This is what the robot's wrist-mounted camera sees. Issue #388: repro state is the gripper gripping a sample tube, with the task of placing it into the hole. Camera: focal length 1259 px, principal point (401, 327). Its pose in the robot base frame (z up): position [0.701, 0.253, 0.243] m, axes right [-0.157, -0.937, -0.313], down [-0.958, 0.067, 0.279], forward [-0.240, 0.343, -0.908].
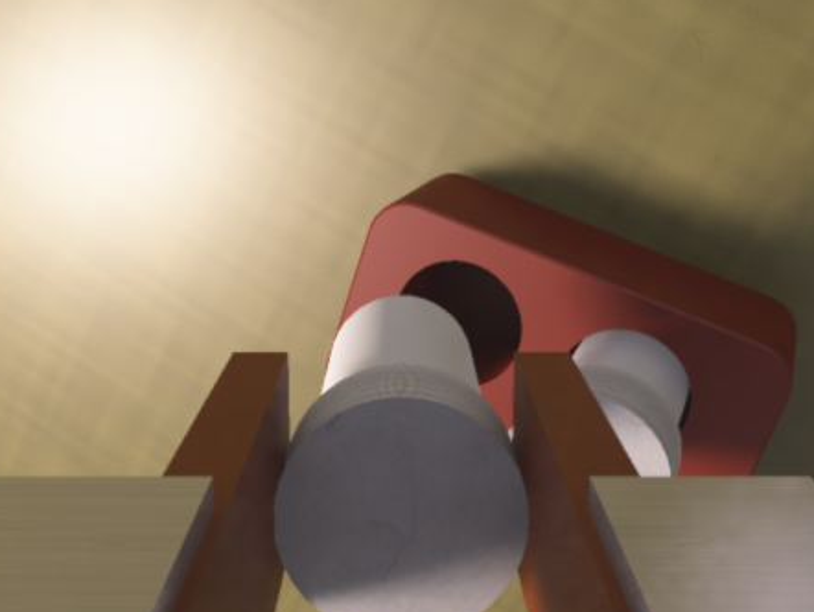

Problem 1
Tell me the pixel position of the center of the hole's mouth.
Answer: (457, 324)
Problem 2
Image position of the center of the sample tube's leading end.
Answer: (401, 363)
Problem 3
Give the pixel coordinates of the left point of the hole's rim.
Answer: (394, 318)
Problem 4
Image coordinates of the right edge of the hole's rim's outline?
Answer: (521, 330)
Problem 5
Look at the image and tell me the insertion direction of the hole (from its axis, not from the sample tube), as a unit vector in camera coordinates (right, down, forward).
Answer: [0.31, -0.28, 0.91]
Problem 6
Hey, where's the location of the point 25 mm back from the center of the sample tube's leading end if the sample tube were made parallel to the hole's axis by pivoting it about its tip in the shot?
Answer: (343, 419)
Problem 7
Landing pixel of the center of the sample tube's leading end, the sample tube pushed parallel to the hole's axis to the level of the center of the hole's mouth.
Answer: (464, 301)
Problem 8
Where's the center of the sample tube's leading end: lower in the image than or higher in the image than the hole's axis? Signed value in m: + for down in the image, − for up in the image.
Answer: -0.0045
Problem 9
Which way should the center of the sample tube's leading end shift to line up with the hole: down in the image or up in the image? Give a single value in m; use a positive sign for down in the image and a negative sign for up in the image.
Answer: 0.0045
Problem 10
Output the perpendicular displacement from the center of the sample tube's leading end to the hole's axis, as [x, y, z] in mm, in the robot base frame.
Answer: [-4.2, 2.0, 0.0]
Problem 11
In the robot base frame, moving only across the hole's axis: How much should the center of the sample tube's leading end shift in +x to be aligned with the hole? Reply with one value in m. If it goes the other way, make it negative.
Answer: -0.0042
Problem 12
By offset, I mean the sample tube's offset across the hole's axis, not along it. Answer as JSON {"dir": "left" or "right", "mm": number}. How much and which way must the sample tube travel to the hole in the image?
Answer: {"dir": "left", "mm": 1.3}
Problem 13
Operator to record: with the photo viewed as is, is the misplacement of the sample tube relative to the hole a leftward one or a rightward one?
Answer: Rightward
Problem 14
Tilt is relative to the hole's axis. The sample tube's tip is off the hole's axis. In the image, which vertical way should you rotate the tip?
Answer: Up
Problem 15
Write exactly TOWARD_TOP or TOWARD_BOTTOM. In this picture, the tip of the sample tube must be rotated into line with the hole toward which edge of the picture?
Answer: TOWARD_TOP
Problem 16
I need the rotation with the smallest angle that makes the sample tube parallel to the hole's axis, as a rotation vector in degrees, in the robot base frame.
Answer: [-19, -2, 0]
